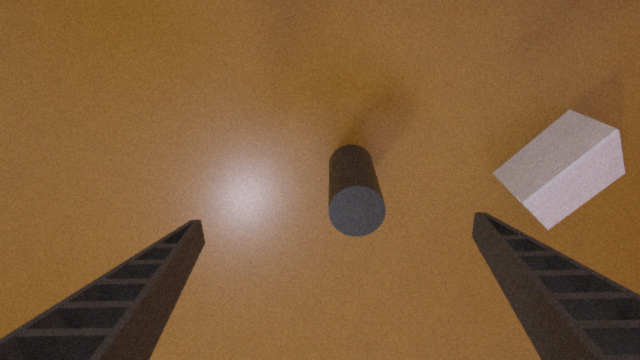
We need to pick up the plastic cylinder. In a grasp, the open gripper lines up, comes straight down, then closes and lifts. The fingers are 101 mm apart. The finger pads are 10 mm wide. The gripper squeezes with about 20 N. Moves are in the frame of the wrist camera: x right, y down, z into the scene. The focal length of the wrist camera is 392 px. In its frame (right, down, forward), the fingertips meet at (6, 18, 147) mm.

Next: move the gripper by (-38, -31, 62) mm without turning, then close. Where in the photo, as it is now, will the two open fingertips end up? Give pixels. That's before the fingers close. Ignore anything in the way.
(166, 158) and (354, 152)

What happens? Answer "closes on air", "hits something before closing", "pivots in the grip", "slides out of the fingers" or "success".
hits something before closing

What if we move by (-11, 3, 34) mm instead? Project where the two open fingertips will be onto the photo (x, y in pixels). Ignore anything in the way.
(201, 227) and (420, 222)

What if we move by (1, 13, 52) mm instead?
(234, 243) and (434, 238)

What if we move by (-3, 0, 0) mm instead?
(196, 231) and (465, 224)

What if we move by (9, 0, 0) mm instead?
(227, 231) and (498, 224)

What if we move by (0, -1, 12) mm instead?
(212, 225) and (461, 218)

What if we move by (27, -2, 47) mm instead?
(285, 215) and (491, 210)

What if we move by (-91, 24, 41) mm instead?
(40, 270) and (247, 265)
